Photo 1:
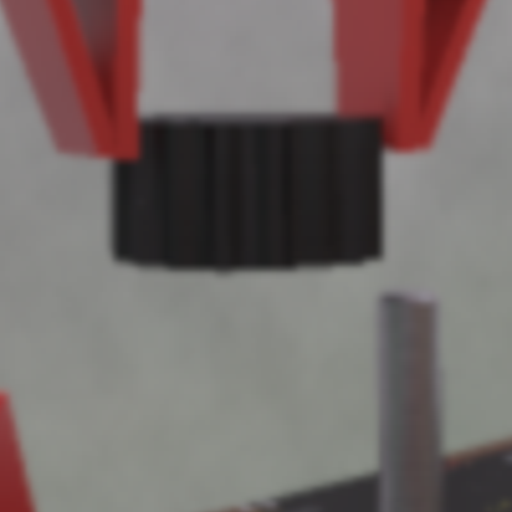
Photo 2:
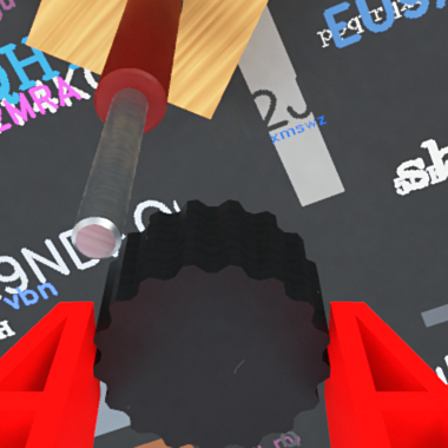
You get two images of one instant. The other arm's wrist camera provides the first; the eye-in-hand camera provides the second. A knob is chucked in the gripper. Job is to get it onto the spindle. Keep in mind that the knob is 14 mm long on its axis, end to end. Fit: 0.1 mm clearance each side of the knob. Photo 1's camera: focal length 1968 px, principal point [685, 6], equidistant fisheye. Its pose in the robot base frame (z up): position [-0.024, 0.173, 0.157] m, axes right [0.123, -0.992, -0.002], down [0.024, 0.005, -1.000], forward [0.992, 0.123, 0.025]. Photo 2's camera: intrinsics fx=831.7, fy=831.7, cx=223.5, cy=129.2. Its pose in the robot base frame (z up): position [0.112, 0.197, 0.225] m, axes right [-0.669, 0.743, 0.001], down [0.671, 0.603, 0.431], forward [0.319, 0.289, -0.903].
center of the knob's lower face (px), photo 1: [248, 257]
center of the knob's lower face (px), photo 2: [212, 290]
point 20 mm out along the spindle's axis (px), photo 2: [70, 342]

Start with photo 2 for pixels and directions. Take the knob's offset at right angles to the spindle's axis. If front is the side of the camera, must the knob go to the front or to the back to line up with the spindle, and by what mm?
To the front, 2.9 mm.

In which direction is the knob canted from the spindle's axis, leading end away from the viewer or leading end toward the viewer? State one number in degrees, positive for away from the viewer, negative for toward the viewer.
0
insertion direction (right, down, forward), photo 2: [0.00, -0.43, 0.90]
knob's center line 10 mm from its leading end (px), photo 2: [212, 341]
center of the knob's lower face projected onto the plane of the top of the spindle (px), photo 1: [248, 295]
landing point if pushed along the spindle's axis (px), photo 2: [213, 273]
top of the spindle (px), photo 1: [408, 292]
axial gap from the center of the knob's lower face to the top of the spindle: 3.8 mm
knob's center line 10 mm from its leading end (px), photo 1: [246, 157]
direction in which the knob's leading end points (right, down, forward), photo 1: [0.00, 1.00, -0.02]
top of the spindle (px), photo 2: [95, 241]
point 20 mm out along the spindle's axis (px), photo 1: [406, 94]

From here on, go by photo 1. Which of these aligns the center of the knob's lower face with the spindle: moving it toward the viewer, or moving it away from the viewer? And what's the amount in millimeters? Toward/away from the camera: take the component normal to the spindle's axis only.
away, 1.7 mm

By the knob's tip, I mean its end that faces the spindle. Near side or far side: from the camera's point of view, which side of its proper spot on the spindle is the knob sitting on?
Near side
